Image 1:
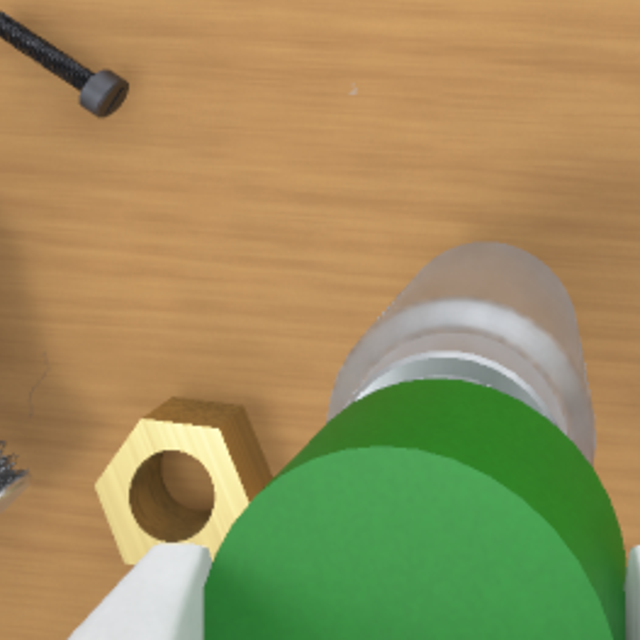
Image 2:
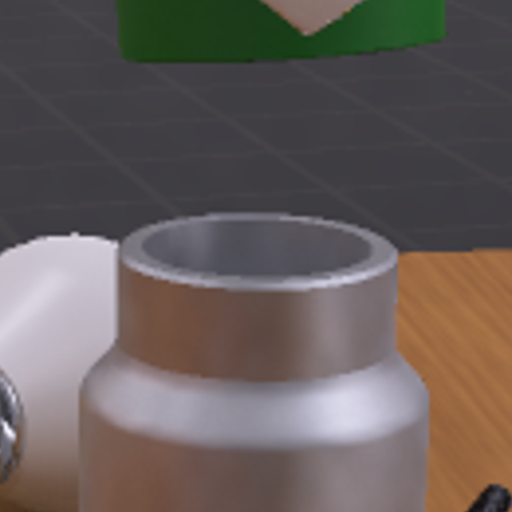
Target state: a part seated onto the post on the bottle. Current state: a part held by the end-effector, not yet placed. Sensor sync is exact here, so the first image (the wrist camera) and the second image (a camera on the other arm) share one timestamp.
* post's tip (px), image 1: [446, 479]
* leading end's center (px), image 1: [447, 556]
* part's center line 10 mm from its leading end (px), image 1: [425, 609]
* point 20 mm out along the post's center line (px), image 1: [427, 547]
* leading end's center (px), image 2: [281, 47]
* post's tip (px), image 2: [256, 246]
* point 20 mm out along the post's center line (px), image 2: [260, 88]
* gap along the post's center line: 26 mm
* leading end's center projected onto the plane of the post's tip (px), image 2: [276, 252]
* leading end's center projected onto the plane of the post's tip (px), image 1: [467, 467]

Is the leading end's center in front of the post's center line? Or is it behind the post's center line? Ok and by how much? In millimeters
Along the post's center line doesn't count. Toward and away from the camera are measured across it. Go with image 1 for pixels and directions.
2 mm in front

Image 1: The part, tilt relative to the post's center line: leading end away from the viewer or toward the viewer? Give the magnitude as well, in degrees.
4° toward
